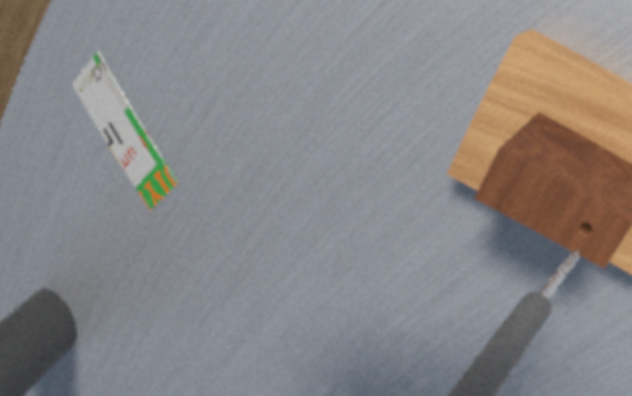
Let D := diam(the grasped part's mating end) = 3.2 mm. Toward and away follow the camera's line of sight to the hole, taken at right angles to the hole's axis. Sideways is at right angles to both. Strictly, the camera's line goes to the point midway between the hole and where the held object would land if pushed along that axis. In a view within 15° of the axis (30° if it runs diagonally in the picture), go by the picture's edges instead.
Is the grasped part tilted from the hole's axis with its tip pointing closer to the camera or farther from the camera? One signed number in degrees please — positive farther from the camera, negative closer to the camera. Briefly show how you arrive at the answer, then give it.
If it were straight, the grasped part would be seen about 27° from end-on
It's seen about 27° from end-on
Its tail end leans 27 - 27 = 0°
=> 0

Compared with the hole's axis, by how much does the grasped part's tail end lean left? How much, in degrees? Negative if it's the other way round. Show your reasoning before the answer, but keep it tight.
Tip at (578, 251)
50 mm back along its center line: (521, 326)
If it were straight, that would be at (540, 336)
The difference has a component of 21.2 px left
At about 4.11 px/mm, that's 21.2 / 4.11 = 5.2 mm
Its tail end leans asin(5.2 / 50) = 6° that way, so its tip points right
=> 6

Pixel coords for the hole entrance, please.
(585, 229)

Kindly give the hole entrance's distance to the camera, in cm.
22.9 cm

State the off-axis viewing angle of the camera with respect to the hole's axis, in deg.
25

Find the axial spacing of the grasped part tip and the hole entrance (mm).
16.5

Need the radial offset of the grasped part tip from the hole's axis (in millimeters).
1.0
